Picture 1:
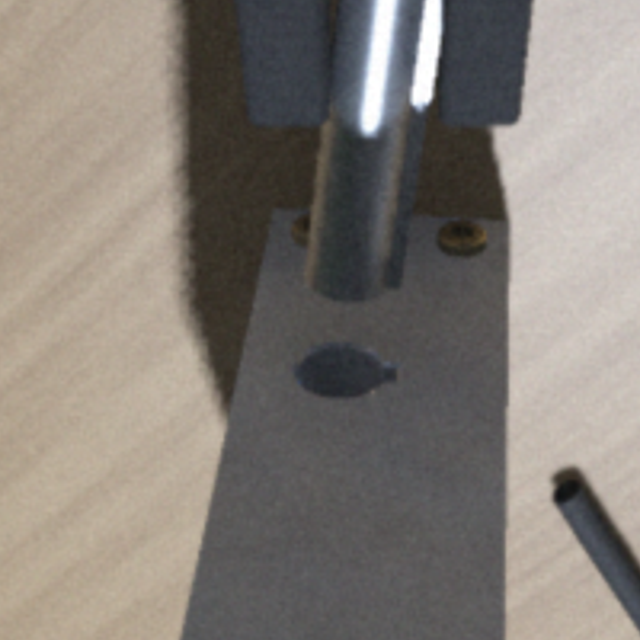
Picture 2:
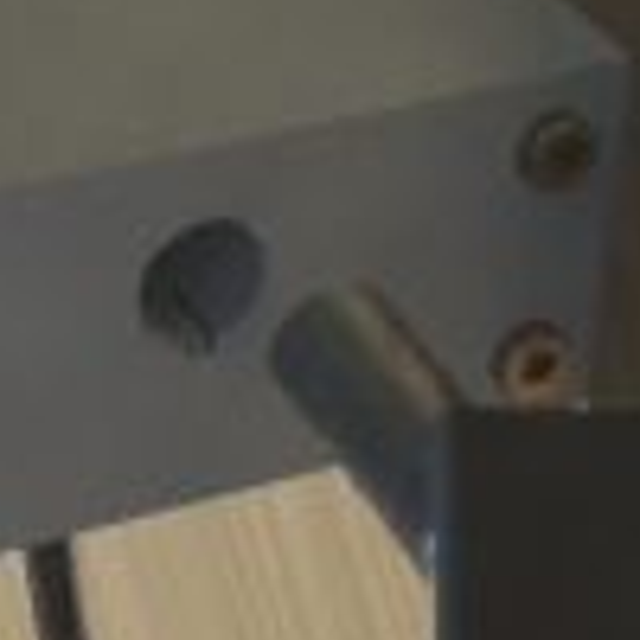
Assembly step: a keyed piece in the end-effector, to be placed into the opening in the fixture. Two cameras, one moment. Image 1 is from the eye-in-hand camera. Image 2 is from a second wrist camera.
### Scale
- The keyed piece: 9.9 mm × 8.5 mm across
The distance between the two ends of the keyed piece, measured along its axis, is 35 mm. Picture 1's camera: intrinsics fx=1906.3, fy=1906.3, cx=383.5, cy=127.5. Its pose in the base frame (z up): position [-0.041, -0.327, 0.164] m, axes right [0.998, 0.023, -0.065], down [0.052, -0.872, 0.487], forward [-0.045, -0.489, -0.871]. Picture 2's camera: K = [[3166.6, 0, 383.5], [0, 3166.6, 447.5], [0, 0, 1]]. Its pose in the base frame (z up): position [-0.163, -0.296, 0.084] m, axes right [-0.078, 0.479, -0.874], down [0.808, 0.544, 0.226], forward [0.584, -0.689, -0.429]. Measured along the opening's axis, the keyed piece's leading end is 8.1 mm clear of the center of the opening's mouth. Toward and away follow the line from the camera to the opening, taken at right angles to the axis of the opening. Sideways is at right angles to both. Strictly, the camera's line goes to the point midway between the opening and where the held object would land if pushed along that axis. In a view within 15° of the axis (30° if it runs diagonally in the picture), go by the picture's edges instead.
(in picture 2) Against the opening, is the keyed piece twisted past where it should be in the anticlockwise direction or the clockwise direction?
anticlockwise
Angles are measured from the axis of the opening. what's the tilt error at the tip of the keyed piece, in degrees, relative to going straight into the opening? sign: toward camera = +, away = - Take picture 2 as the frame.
+5°
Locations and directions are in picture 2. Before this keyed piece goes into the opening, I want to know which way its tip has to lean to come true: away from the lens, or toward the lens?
Away from the lens
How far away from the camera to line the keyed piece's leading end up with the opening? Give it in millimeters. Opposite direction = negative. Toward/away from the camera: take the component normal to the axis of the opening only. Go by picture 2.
-3
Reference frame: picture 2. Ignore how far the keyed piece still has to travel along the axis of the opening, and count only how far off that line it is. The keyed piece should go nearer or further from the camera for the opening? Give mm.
Nearer, 3 mm.
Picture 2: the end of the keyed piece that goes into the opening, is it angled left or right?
right
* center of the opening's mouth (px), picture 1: [340, 369]
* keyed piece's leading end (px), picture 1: [345, 278]
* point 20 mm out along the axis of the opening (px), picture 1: [342, 203]
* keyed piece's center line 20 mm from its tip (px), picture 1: [368, 109]
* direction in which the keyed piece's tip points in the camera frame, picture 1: [-0.12, 0.86, 0.49]
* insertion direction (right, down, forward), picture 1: [-0.02, 0.87, 0.49]
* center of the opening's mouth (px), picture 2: [205, 285]
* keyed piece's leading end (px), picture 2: [330, 338]
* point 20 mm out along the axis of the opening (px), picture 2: [355, 459]
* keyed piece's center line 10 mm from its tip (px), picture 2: [407, 438]
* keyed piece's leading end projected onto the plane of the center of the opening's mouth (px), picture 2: [271, 272]
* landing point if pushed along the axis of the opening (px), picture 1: [344, 343]
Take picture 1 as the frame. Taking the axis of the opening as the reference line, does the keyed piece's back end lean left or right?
right
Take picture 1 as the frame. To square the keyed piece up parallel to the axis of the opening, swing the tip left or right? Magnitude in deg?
6 degrees right
